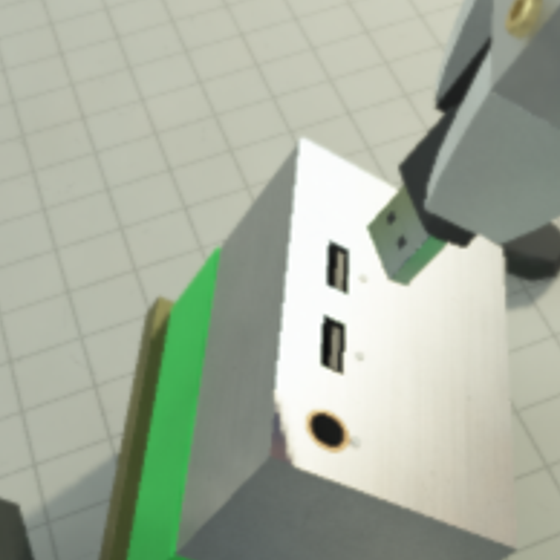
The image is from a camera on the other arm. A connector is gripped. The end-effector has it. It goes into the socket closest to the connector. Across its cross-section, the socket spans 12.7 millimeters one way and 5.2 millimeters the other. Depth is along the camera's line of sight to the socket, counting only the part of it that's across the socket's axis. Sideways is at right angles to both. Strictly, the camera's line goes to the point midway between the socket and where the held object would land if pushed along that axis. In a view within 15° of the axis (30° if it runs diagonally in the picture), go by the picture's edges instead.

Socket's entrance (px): [333, 344]
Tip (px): [385, 257]
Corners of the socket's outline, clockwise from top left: [322, 312], [347, 323], [344, 376], [318, 365]
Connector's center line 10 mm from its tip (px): [423, 216]
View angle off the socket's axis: 49.1°

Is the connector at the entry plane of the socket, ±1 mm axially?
No
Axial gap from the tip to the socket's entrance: 23 mm
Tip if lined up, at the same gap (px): [403, 267]
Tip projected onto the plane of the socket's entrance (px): [315, 335]

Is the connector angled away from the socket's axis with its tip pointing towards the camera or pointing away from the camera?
Towards

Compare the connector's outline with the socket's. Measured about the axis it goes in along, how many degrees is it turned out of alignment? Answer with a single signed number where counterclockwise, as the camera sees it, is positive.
+18.9 degrees

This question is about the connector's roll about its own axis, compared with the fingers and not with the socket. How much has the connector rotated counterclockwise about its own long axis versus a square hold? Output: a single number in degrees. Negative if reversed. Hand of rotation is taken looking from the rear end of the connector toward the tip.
17.9

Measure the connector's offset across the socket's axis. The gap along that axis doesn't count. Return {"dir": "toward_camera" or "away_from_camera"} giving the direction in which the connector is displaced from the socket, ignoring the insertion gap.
{"dir": "toward_camera"}

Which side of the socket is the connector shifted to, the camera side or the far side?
The camera side, 1 mm.
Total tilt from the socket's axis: 8.5°
